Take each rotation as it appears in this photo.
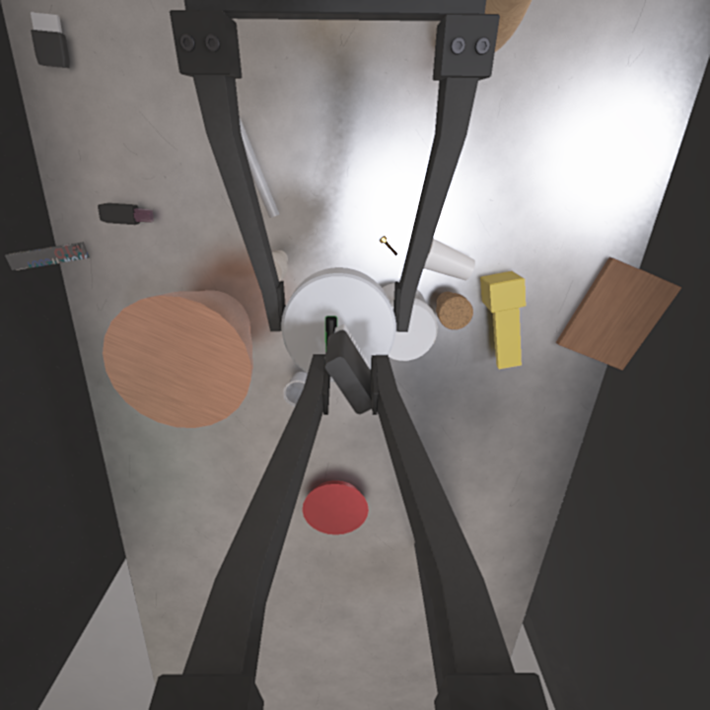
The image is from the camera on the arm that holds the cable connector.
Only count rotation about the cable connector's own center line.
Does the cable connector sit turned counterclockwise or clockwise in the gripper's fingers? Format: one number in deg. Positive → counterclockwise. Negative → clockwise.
30

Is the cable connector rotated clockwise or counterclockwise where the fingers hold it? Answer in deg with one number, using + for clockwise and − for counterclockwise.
-30
